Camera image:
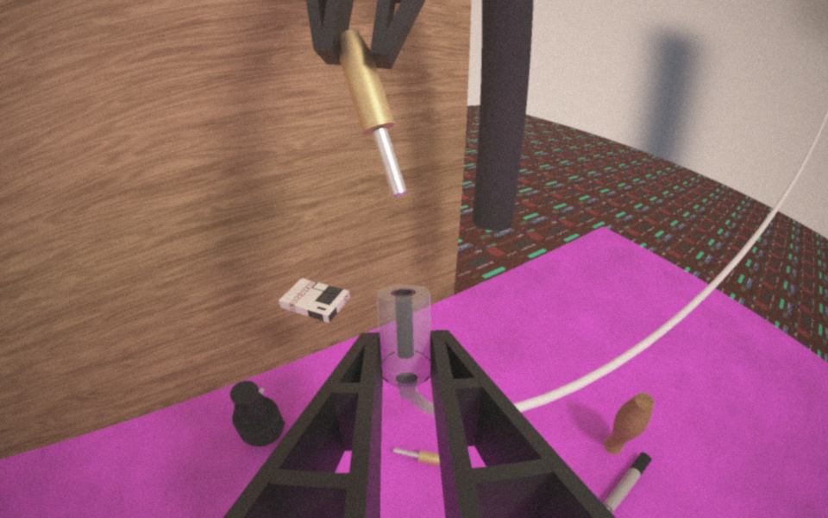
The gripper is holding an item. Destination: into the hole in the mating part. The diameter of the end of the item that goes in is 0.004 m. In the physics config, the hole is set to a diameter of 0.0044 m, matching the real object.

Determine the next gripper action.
Tilt the item's rear end 16 deg right and 6 deg closer to the camera, pivoting on its tip. Move the item 3 mm closer to the camera. Then push it straight in.
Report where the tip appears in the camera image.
(400, 195)
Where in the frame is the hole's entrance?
(403, 292)
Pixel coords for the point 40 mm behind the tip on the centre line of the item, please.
(354, 54)
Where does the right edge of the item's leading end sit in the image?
(405, 193)
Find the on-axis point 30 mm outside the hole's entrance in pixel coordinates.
(399, 173)
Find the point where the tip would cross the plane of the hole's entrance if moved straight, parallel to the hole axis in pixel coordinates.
(403, 289)
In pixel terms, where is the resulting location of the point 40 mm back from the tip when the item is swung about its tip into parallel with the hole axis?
(395, 41)
